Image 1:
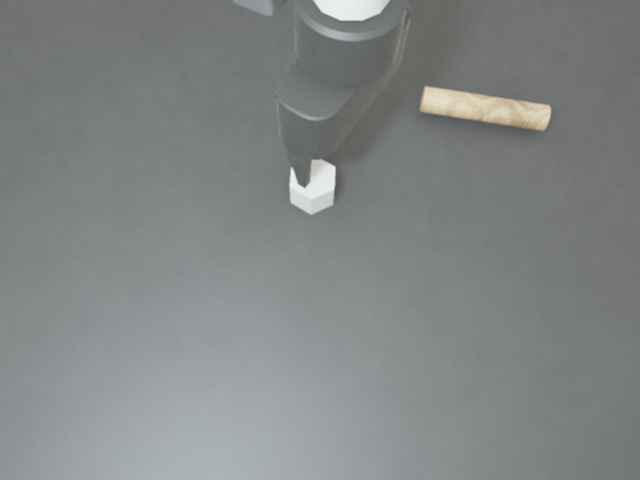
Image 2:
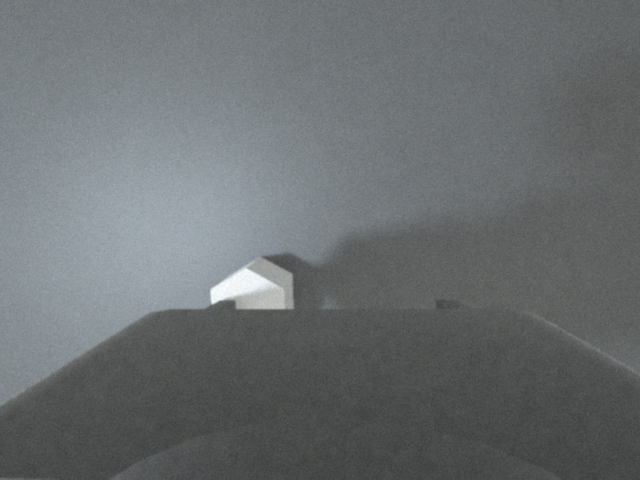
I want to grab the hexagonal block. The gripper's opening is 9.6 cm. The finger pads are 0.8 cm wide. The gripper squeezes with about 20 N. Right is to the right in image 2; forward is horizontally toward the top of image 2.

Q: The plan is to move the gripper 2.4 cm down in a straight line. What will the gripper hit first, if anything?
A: The hexagonal block
